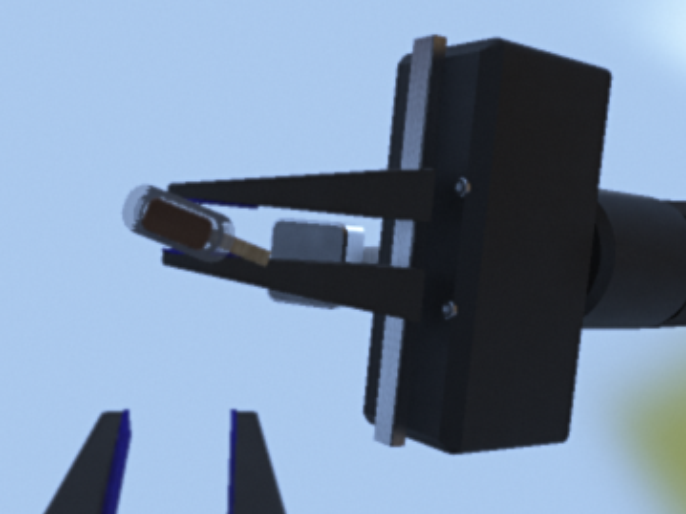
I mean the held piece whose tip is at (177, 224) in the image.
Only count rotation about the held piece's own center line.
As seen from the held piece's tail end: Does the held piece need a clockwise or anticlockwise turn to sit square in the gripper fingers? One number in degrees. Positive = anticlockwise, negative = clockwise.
-17
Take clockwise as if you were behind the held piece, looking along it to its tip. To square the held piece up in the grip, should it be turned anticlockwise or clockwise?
Clockwise
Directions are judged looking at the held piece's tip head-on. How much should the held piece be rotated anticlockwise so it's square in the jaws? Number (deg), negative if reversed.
17
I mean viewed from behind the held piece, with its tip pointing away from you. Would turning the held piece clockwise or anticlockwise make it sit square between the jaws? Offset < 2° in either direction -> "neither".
Clockwise
